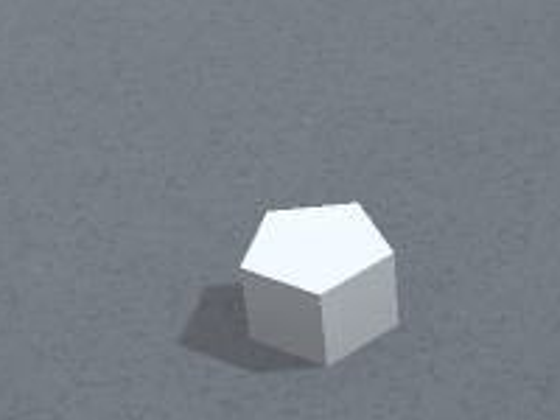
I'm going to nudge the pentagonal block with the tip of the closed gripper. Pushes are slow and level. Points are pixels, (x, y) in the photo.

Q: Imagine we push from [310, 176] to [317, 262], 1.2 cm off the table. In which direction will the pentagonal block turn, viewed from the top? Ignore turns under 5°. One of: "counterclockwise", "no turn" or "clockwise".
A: no turn
